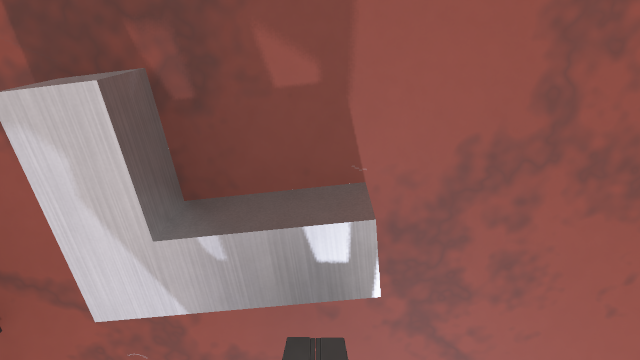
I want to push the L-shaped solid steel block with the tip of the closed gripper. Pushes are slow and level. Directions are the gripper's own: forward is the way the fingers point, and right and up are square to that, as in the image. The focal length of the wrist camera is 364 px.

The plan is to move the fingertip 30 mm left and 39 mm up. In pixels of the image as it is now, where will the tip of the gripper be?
[226, 271]

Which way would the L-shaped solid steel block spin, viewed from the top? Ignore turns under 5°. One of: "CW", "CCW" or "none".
none

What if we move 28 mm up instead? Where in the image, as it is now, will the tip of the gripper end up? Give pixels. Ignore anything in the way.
[316, 300]
